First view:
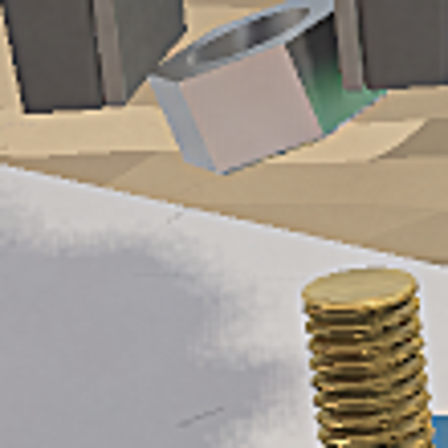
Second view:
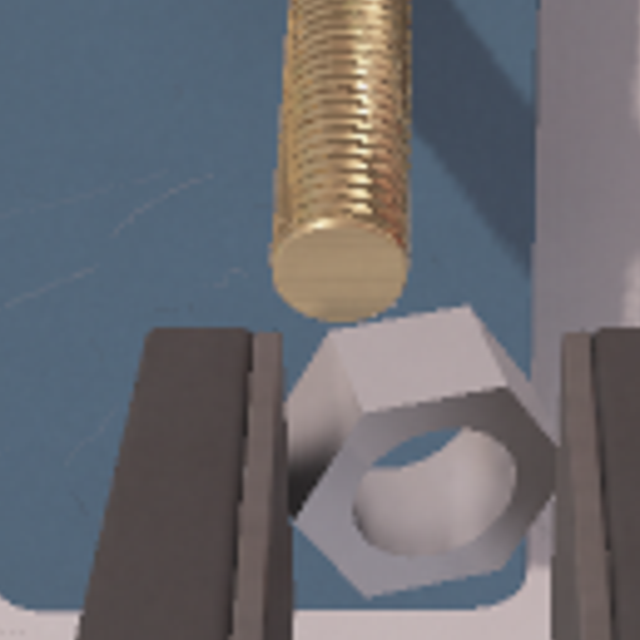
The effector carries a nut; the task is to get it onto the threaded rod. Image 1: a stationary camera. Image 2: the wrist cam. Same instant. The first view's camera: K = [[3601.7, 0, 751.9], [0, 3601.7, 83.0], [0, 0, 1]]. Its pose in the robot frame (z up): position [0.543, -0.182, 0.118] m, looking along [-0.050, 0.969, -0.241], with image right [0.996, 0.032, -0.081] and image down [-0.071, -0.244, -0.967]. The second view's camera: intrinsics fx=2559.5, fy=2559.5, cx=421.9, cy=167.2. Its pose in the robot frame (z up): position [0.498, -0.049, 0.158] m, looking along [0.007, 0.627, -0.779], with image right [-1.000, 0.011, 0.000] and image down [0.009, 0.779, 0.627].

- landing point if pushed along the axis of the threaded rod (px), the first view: (307, 288)
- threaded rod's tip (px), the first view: (358, 283)
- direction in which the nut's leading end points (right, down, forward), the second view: [-0.28, -0.57, 0.77]
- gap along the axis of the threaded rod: 11 mm
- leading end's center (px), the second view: (398, 408)
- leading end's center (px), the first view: (289, 129)
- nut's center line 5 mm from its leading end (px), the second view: (424, 470)
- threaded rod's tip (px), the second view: (339, 274)
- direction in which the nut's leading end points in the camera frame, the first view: [0.36, 0.90, 0.25]
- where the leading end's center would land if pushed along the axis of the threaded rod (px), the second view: (399, 271)
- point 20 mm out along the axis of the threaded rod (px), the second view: (329, 537)

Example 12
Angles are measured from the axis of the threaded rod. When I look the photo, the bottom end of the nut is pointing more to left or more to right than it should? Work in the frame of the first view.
right

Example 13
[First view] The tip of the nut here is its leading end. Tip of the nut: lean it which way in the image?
Left

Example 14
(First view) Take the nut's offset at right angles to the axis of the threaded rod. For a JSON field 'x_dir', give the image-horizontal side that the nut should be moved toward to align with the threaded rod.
right

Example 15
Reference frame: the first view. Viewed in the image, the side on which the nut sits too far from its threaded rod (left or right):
Left
